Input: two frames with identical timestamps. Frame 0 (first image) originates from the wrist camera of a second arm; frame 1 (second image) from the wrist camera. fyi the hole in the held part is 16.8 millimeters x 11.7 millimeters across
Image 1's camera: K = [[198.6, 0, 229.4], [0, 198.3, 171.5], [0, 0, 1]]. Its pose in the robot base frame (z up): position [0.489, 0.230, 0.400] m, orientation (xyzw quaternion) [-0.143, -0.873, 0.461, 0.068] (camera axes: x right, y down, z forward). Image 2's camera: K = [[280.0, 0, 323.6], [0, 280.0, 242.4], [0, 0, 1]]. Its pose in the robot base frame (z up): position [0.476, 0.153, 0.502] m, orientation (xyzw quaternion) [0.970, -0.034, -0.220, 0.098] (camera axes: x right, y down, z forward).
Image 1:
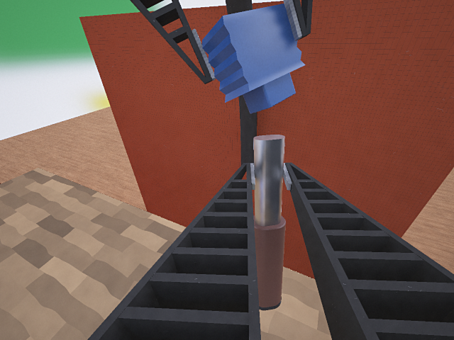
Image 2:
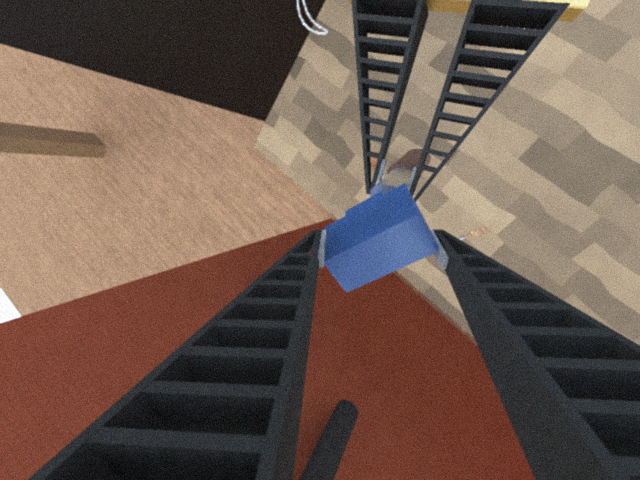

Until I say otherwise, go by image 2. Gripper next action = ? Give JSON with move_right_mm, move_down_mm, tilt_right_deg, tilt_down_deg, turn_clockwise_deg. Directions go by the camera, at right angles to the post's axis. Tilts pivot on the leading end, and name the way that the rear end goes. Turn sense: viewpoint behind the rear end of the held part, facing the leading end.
{"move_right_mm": 3.0, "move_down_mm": -5.1, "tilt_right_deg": -20, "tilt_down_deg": -5, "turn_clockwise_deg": 31}
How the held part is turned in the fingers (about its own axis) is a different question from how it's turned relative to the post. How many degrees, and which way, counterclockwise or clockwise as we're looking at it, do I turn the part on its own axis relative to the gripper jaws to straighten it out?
31 degrees clockwise
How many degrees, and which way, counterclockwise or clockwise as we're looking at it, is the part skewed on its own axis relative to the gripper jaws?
31 degrees counterclockwise
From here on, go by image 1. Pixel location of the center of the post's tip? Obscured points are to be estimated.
[269, 137]
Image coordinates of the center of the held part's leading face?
[272, 103]
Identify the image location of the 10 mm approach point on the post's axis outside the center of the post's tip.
[269, 116]
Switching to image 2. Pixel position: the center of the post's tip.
[385, 195]
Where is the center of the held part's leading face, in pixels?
[370, 213]
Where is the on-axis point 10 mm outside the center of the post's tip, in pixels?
[380, 200]
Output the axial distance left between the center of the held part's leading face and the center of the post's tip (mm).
15
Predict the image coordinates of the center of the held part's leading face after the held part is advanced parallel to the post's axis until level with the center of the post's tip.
[378, 204]
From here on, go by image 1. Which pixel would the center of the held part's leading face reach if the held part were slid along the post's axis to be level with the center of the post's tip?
[272, 134]
